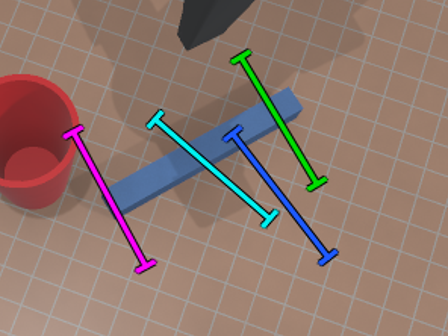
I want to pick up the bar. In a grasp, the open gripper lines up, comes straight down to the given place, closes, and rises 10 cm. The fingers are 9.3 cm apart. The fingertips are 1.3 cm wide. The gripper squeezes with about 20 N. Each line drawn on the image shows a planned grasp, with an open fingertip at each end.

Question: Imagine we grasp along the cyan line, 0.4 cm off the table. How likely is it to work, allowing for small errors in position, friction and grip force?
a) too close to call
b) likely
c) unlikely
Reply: b
